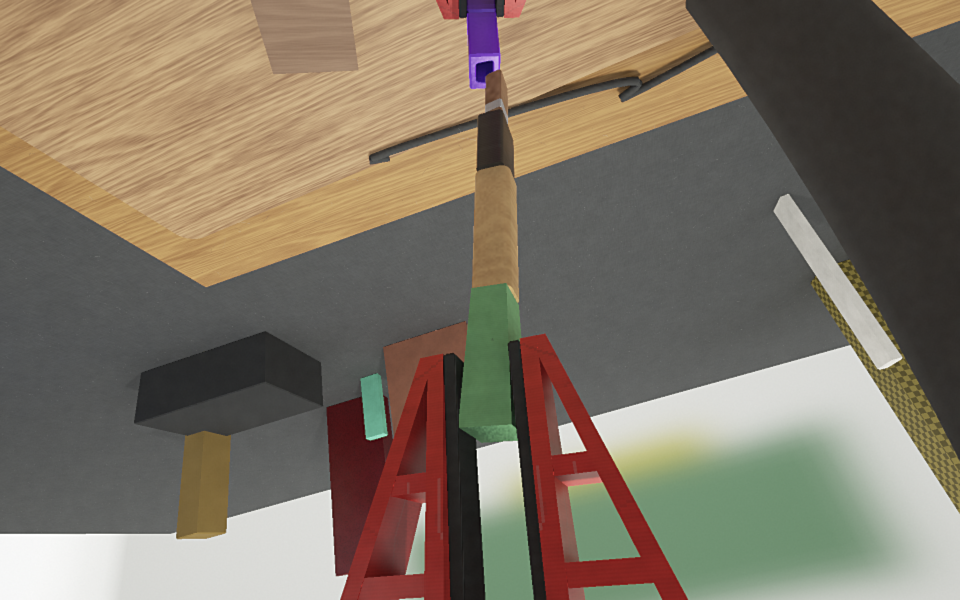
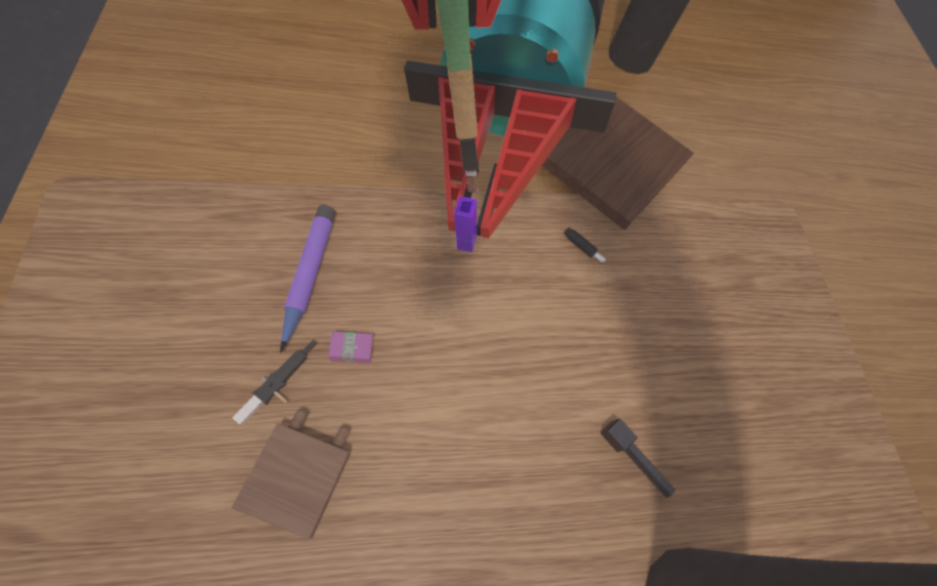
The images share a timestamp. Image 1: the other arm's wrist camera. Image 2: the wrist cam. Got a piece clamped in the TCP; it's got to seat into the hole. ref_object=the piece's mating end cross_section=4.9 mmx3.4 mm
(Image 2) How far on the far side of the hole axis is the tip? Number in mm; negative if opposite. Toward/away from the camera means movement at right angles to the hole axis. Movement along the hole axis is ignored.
+2.4
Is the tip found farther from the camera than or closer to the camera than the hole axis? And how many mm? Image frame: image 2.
2.4 mm farther
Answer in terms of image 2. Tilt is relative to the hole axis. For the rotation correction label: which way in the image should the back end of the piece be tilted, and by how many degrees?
Right, 3.6°
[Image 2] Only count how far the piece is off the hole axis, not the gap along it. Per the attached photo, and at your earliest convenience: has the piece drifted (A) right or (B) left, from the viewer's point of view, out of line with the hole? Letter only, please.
A
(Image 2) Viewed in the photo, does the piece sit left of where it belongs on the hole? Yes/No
No
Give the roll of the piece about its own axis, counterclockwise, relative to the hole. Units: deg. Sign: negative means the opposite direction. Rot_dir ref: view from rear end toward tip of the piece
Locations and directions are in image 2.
+18.2
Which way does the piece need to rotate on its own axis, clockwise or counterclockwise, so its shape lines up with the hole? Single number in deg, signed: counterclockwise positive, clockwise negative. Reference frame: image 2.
-18.2
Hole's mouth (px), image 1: (484, 72)
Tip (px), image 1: (496, 79)
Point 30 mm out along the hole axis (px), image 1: (492, 182)
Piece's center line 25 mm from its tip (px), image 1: (496, 177)
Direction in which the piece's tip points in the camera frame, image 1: [0.02, -0.88, 0.47]
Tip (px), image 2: (472, 188)
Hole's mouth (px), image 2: (465, 206)
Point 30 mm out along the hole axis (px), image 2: (463, 141)
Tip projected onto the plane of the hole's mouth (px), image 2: (473, 200)
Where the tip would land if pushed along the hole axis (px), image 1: (494, 59)
